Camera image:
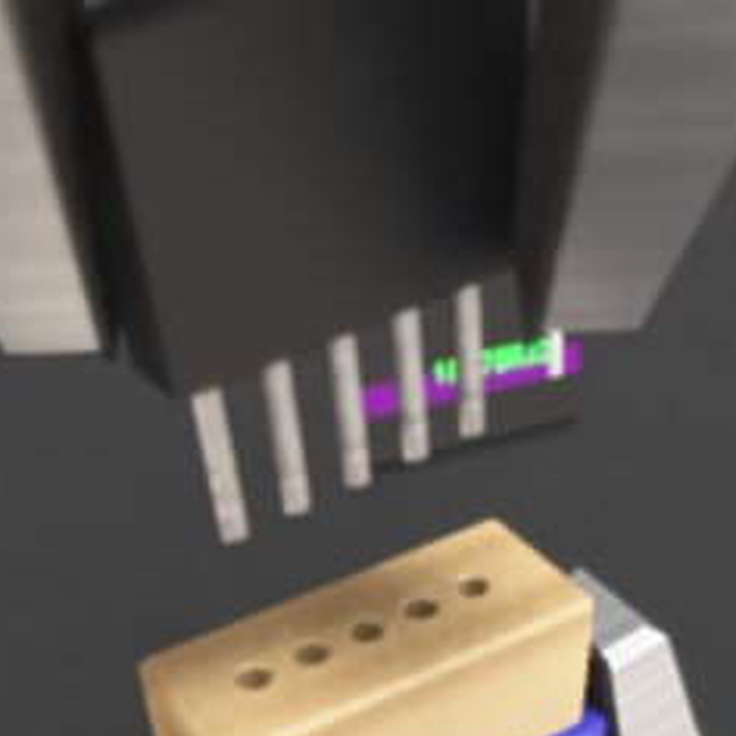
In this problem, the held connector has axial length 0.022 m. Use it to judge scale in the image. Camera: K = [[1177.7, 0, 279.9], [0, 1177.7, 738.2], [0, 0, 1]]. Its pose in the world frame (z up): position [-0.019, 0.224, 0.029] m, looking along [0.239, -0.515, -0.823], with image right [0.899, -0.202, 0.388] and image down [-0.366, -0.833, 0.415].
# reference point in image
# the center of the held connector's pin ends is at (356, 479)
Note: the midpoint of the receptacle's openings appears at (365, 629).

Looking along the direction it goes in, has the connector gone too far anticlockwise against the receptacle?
Yes

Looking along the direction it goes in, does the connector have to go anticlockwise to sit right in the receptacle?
No

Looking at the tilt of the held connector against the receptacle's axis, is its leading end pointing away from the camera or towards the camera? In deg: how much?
Towards, 2°

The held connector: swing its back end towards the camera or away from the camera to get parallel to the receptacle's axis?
Towards

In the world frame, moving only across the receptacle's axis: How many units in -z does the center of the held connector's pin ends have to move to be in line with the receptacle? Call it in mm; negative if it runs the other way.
0

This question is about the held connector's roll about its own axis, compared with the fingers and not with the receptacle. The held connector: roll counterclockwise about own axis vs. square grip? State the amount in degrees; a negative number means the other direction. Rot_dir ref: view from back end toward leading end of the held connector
30

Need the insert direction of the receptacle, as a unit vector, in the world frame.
[0.00, -0.97, -0.25]

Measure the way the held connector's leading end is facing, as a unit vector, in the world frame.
[0.03, -0.98, -0.19]

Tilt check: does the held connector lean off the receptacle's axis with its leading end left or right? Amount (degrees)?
Right, 3°

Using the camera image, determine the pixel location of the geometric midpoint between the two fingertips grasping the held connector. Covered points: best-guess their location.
(317, 289)

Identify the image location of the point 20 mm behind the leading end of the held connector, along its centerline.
(300, 23)

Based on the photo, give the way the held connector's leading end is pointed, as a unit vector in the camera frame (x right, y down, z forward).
[0.15, 0.73, 0.67]

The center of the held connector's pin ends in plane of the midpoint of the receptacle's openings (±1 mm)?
No

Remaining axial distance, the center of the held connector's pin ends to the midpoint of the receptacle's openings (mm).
10 mm

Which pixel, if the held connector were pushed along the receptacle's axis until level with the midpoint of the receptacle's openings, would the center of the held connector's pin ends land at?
(366, 629)

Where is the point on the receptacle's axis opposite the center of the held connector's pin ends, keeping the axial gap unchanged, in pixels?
(356, 479)

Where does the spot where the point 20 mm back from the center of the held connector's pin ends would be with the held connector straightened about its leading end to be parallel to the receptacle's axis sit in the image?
(328, 25)

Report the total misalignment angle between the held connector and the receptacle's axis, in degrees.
4°
